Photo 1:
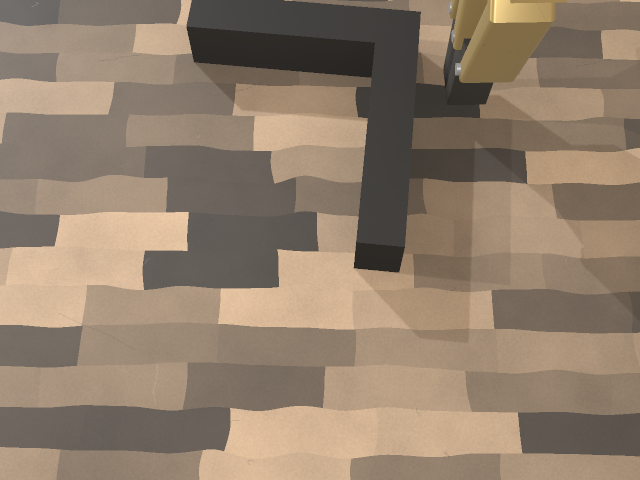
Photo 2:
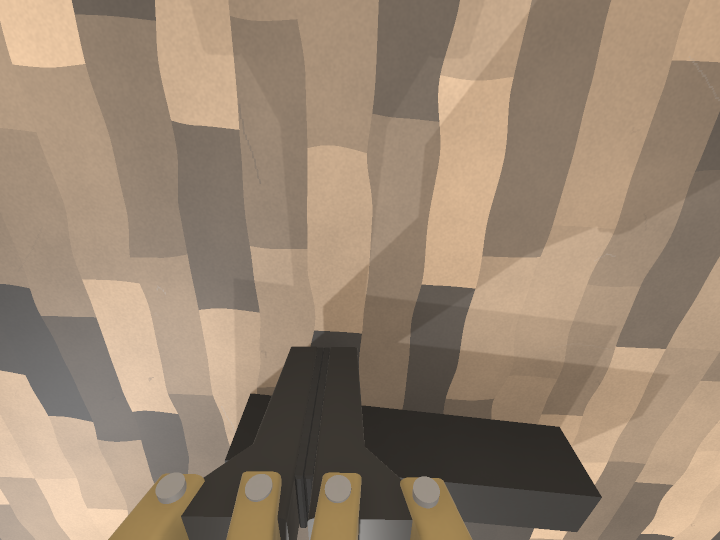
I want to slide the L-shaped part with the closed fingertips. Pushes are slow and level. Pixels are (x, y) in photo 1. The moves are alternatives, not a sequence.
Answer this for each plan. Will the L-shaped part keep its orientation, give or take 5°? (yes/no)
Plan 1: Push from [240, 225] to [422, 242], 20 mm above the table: no
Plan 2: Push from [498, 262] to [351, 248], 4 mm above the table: no
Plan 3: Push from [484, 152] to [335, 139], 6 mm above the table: no
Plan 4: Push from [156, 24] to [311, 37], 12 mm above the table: no
